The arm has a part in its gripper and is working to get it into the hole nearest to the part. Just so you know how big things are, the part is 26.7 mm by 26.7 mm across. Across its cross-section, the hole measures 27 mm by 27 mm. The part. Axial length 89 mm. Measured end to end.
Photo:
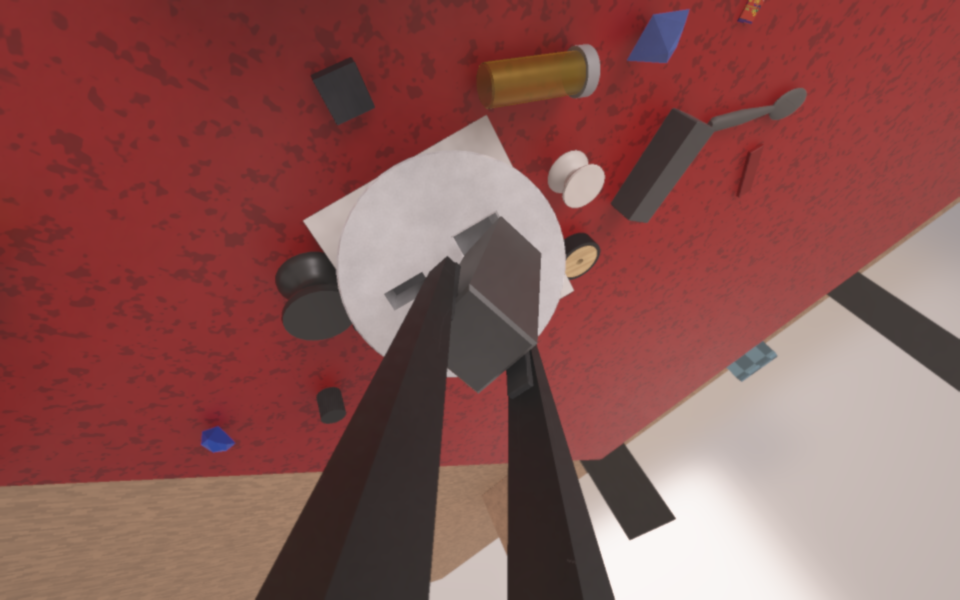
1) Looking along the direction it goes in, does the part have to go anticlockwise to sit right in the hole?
No
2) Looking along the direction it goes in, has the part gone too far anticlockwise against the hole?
Yes
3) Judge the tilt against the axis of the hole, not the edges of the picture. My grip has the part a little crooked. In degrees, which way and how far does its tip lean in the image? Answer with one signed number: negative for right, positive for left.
-18°
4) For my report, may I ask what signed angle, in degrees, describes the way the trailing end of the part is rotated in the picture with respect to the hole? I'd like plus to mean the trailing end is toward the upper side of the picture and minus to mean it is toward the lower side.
-10°
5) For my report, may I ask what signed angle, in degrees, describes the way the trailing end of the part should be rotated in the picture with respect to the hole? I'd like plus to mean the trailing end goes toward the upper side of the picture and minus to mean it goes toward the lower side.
+10°
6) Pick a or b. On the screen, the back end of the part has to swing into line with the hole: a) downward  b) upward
b
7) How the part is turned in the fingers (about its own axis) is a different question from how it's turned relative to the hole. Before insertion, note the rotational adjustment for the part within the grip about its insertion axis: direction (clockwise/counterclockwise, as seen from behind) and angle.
Clockwise, 6°
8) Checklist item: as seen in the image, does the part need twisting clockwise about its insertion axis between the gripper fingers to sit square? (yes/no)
Yes
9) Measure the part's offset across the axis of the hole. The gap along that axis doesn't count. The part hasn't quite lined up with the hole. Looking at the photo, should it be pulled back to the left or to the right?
It should be pulled back to the left.
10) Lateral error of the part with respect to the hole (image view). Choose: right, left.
Right
